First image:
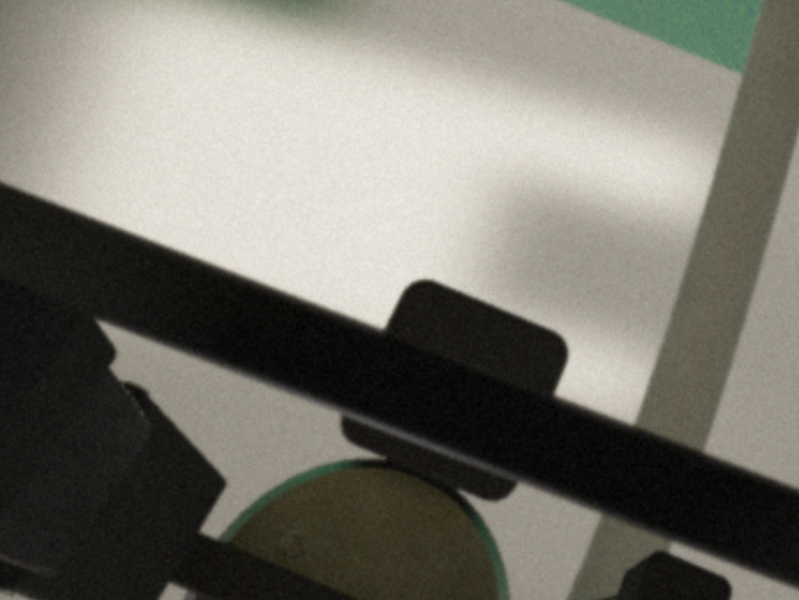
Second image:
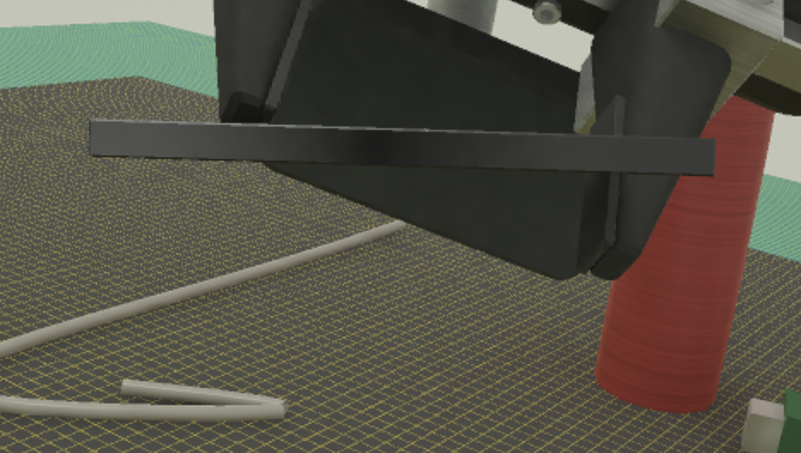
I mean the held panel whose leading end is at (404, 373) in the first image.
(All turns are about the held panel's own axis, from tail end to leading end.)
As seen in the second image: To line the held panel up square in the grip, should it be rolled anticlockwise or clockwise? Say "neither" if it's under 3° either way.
Clockwise

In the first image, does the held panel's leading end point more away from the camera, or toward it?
Away
